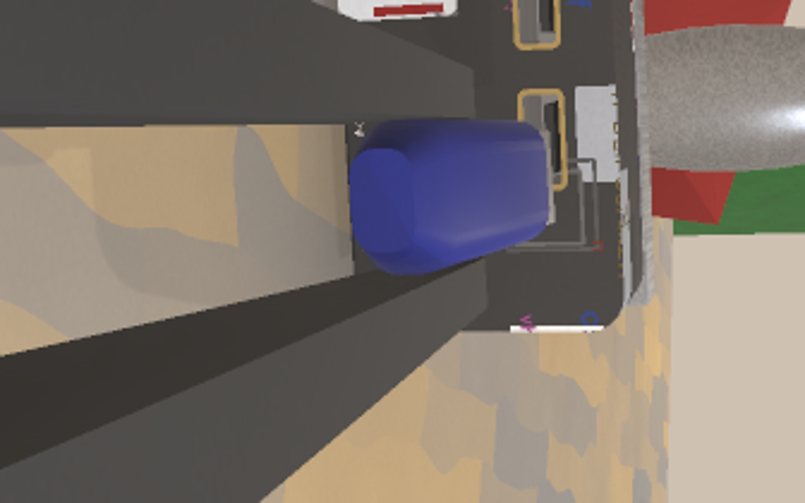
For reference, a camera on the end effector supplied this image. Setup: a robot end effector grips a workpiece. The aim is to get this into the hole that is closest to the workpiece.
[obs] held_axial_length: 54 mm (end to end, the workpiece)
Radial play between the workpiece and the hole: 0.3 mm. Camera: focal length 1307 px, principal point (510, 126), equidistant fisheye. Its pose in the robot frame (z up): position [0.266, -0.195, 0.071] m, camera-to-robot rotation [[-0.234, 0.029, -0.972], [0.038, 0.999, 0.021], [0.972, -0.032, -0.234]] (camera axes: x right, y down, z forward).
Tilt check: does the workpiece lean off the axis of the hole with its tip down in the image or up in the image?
Down
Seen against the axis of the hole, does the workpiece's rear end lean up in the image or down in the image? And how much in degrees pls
Up, 4 degrees
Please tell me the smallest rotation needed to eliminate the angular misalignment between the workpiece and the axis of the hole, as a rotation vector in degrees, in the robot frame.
[0, -2, 4]
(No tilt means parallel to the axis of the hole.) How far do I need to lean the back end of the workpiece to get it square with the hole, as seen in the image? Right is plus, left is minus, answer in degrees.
2°
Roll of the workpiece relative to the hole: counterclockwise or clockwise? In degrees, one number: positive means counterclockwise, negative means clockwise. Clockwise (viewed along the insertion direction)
+2
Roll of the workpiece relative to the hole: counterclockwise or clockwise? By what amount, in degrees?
Counterclockwise, 2 degrees
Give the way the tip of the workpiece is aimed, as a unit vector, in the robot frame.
[-1.00, 0.03, 0.04]
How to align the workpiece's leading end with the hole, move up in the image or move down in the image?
Up
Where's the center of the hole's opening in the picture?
(542, 139)
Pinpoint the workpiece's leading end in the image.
(535, 177)
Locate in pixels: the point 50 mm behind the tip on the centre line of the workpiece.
(397, 198)
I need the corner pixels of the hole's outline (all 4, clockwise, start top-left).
(522, 95), (558, 93), (562, 184), (526, 185)
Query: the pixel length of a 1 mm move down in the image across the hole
7.2
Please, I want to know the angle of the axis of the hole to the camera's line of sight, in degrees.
13 degrees
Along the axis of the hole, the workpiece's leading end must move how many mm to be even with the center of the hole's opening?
Unclear when looking along the axis: roughly 10 to 29 mm. A look from the side would help.
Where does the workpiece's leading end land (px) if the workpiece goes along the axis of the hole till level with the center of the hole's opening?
(555, 166)
